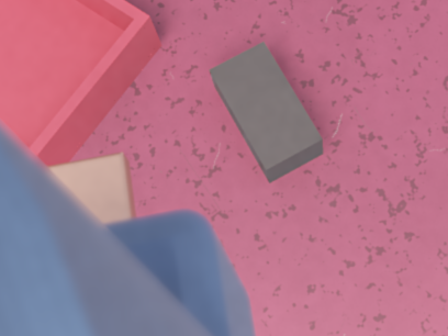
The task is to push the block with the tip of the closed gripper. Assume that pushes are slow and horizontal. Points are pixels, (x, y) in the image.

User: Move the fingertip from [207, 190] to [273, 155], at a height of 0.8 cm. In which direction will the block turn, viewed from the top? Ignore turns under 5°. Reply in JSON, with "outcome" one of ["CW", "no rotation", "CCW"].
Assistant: {"outcome": "CCW"}
